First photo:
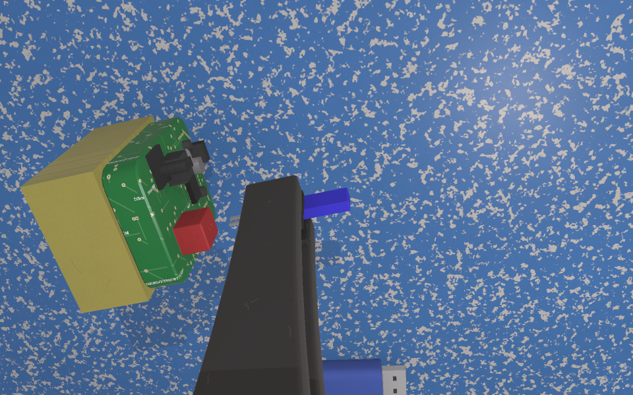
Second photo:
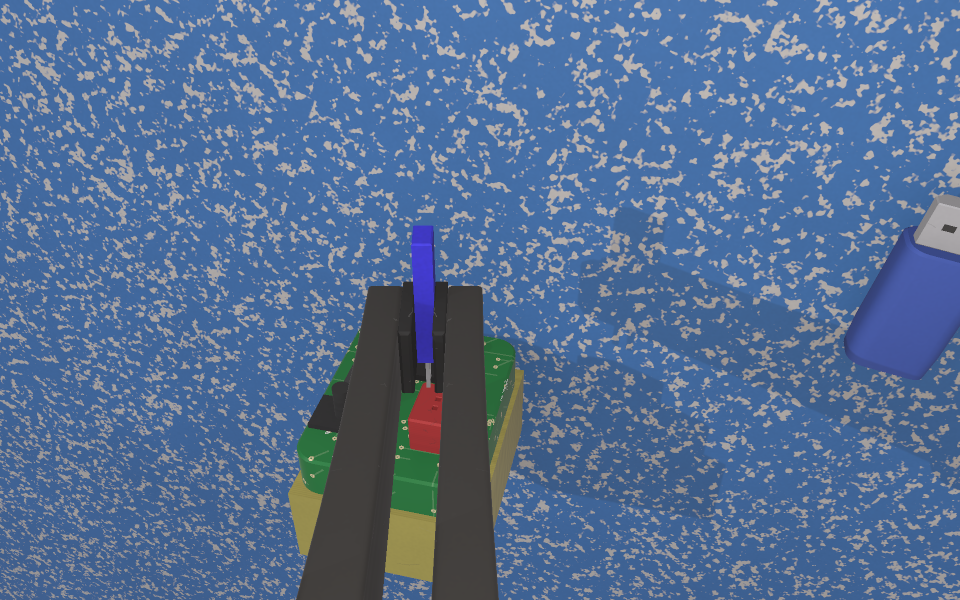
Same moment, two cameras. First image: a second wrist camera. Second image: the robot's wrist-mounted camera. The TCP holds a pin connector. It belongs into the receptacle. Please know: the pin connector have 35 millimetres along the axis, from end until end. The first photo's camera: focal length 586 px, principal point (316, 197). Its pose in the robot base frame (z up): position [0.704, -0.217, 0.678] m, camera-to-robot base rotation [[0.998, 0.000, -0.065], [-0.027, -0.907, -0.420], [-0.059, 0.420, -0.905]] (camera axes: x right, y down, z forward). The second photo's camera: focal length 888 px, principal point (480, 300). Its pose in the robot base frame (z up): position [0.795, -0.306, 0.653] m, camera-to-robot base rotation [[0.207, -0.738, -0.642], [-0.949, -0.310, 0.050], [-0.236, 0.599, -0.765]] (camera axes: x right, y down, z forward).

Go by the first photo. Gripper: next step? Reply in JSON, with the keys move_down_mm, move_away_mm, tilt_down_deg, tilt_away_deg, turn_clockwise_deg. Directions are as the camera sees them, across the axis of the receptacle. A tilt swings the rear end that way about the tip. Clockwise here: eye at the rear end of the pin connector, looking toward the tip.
{"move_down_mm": 0.7, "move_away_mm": 1.2, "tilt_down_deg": 0, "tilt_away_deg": 0, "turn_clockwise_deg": 14}

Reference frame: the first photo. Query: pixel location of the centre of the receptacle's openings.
(210, 227)

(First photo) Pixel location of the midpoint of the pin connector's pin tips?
(229, 221)

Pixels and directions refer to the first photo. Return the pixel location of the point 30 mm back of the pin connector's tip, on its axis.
(332, 202)

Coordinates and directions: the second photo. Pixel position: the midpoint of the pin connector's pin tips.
(428, 381)

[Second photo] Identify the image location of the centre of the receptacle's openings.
(436, 403)

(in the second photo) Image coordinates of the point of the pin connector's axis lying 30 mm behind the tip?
(423, 256)

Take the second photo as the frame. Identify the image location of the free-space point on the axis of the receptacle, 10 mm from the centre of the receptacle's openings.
(434, 366)

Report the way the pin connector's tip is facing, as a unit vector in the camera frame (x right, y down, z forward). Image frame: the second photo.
[0.00, 0.78, 0.62]

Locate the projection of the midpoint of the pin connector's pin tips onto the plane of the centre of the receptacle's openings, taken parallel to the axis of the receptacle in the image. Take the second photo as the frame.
(430, 405)

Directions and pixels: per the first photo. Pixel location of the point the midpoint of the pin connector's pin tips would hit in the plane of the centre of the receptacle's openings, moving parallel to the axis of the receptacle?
(208, 225)
